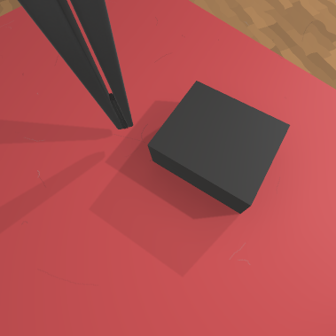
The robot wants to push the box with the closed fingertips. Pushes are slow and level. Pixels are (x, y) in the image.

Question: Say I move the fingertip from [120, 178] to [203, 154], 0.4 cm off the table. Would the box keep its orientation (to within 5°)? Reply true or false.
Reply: false
